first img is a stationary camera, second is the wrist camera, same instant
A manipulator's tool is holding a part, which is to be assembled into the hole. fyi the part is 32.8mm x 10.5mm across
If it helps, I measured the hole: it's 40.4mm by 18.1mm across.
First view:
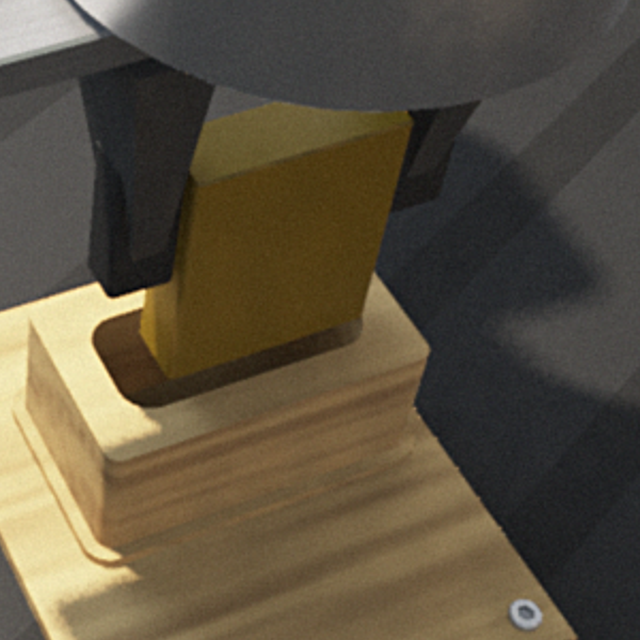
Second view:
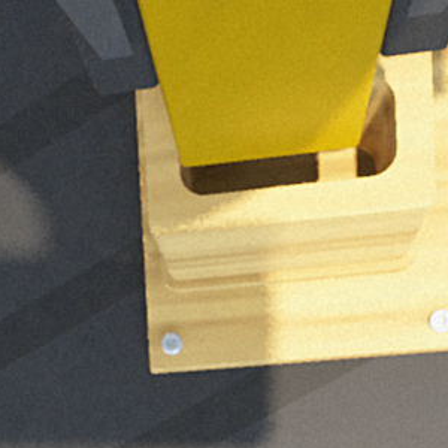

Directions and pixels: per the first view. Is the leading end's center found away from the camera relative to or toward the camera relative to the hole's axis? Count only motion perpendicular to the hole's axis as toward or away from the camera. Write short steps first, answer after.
The first view: leading end at x=251, y=324, hole at x=227, y=331
The second view: leading end at x=267, y=129, hole at x=285, y=136
Let g be the gap along the axis, d the offset away from the first view's camera, and s the offset to the right in the first view
s ≈ 3.2 mm
In the first view it looks 1.7 mm out along the axis: 0.64 g + 0.77 d - 0.01 s = 1.7
In the second view it looks 1.3 mm out along the axis: 0.52 g - 0.73 d + 0.45 s = 1.3
Solving: g = 1.3 mm, d = 1.1 mm
So: Away
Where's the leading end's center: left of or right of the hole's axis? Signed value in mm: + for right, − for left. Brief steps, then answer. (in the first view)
Leading end at x=251, y=324, hole at x=227, y=331
Gap along the axis ≈ 1.2 mm
Pushed straight in, it lands at x=250, y=329
Its miss has a component of 22.0 px right
Scale that way ≈ 6.76 px/mm
Offset = 22.0 / 6.76 = 3.3 mm
So: +3.3
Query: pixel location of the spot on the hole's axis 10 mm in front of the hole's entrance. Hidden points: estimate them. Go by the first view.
x=235, y=287
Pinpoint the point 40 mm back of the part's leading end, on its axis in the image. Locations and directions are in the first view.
x=288, y=133
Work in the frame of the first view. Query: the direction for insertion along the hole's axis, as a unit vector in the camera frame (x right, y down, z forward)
[-0.01, 0.69, 0.72]
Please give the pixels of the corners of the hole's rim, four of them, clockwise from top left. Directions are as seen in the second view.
x=175, y=101, x=394, y=72, x=398, y=174, x=180, y=198
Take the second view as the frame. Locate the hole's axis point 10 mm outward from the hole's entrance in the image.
x=286, y=99
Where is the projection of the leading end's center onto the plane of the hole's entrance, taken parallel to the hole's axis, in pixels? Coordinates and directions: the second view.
x=267, y=133
